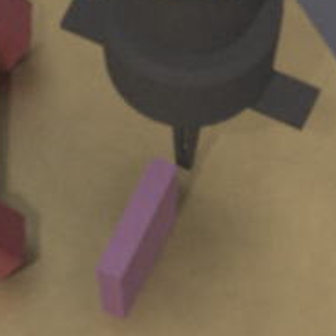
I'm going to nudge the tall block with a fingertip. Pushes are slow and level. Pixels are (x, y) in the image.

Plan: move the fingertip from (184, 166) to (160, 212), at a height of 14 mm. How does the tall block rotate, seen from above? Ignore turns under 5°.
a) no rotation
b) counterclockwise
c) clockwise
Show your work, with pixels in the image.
In the image, it goes mostly down.
The center of mass is at (138, 241). Projected to the push's height, it's at (139, 255).
The push's line passes through the center of mass.
Pushing down, through the center of mass, slides it with almost no turn.
Answer: a
